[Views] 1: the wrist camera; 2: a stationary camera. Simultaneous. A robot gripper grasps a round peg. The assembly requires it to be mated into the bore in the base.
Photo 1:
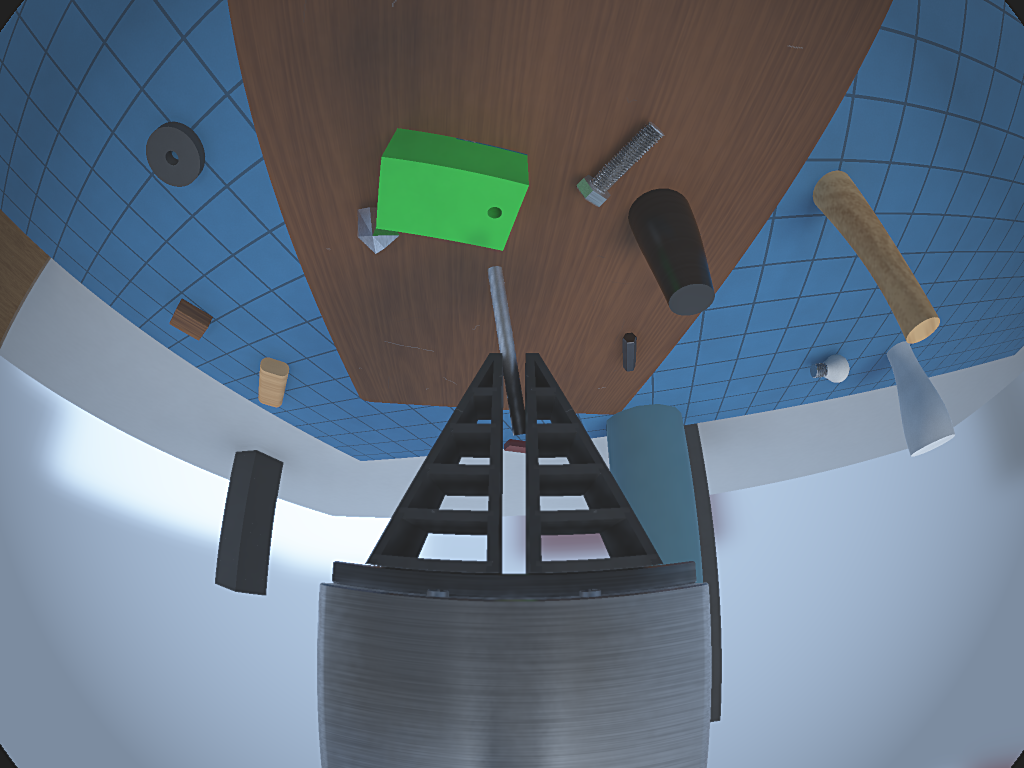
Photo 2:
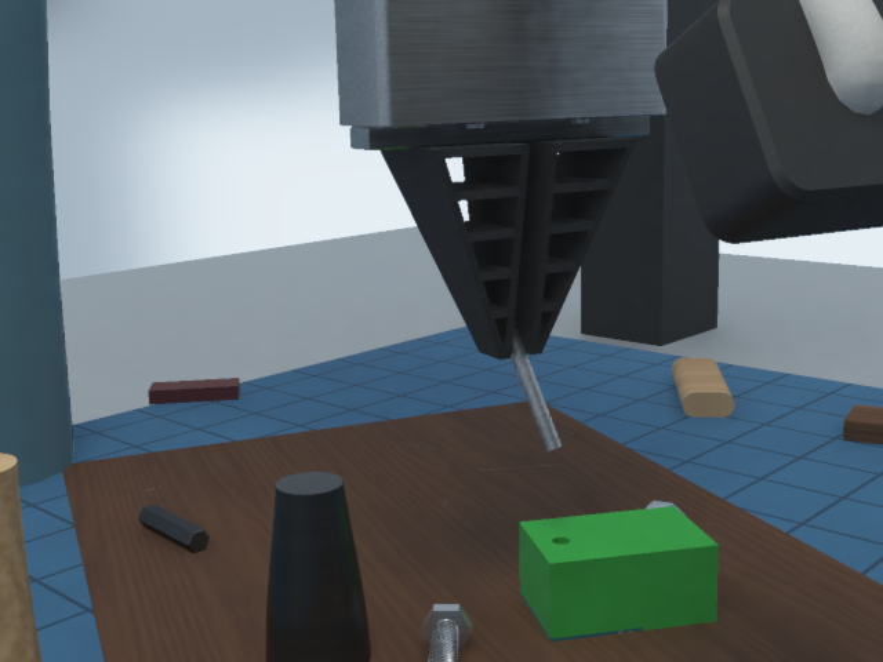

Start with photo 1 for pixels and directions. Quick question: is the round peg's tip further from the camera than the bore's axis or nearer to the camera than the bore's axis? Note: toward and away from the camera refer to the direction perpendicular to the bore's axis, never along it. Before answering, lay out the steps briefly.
Photo 1: tip at (494, 269), bore at (494, 212)
Photo 2: tip at (554, 448), bore at (561, 540)
Let g be the gap along the axis, d the offset away from photo 1's camera, and s the offset to the right in photo 1
s ≈ 1.0 mm
In photo 1 it looks 18.1 mm out along the axis: 0.59 g + 0.81 d = 18.1
In photo 2 it looks 26.4 mm out along the axis: 0.92 g + 0.33 d - 0.19 s = 26.4
Solving: g = 28.3 mm, d = 1.8 mm
Answer: further

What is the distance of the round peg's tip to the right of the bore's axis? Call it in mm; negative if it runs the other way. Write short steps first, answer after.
Tip at (494, 269), bore at (494, 212)
Gap along the axis ≈ 28.1 mm
Pushed straight in, it lands at (497, 217)
Its miss has a component of 2.7 px to the right
Scale that way ≈ 2.74 px/mm
Offset = 2.7 / 2.74 = 1.0 mm
Answer: 1.0

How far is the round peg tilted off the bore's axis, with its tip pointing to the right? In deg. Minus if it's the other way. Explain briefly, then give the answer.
Tip at (494, 269)
50 mm back along its center line: (519, 426)
If it were straight, that would be at (489, 413)
The difference has a component of 33.9 px to the right
At about 3.65 px/mm, that's 33.9 / 3.65 = 9.3 mm
Its rear end leans asin(9.3 / 50) = 11° that way, so its tip points to the left
Answer: -11

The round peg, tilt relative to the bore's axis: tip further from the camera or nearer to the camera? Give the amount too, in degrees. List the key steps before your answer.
If it were straight, the round peg would be seen about 44° from end-on
It's seen about 68° from end-on
Its rear end leans 68 - 44 = 24° further from the camera, so its tip points nearer to the camera
Answer: 24 degrees nearer

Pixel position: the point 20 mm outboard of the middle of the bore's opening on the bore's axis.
(492, 247)

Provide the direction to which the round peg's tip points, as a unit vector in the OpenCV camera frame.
[-0.16, -0.99, 0.07]

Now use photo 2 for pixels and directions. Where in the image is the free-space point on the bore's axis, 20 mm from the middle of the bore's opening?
(560, 476)

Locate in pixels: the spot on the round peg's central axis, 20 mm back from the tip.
(529, 384)

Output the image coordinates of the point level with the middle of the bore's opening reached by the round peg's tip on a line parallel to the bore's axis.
(554, 539)

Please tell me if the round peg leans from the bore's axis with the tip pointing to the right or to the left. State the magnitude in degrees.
21 degrees right

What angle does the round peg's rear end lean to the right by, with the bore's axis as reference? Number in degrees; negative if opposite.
-21

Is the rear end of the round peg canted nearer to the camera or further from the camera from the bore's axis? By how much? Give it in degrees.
15 degrees further

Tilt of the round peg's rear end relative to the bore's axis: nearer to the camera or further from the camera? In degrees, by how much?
15 degrees further
